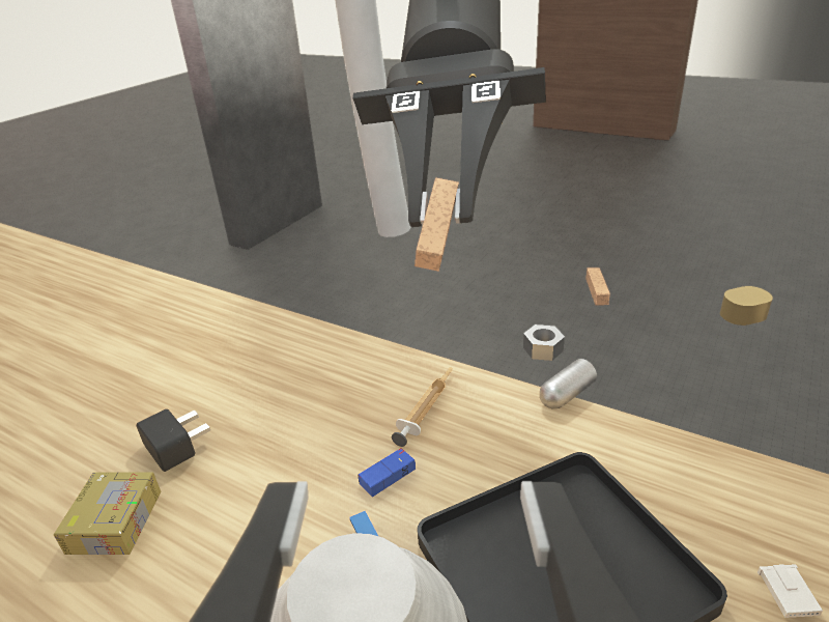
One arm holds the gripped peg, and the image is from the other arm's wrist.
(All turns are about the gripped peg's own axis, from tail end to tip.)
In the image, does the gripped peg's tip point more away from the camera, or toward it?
toward

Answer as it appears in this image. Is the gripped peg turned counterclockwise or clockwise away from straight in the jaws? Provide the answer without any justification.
clockwise
